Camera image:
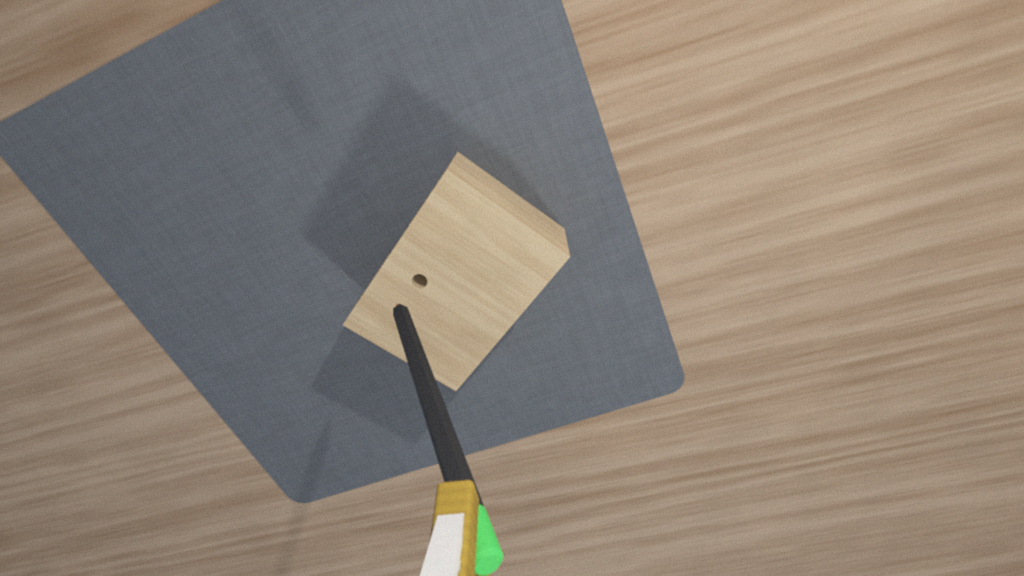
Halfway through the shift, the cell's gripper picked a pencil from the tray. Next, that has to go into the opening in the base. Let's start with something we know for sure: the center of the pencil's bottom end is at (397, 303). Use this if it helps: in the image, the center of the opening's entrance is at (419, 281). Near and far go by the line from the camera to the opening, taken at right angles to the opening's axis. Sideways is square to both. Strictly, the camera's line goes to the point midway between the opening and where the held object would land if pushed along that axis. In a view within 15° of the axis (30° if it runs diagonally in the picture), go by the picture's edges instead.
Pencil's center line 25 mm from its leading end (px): (405, 326)
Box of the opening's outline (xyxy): [411, 274, 427, 288]
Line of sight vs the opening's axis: 28°
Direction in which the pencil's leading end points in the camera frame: [-0.33, -0.35, 0.88]
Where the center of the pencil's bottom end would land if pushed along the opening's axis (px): (410, 278)
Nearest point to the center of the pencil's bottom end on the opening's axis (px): (408, 306)
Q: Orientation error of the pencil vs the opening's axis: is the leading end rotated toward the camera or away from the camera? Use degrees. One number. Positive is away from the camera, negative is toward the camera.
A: 13
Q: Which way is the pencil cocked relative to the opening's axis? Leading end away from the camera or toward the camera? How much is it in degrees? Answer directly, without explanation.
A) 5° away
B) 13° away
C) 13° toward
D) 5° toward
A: B
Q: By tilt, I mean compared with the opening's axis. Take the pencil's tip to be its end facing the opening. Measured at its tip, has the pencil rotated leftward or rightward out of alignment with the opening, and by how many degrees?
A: Leftward, 16°
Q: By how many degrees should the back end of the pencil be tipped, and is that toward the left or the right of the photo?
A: 16°, toward the left.
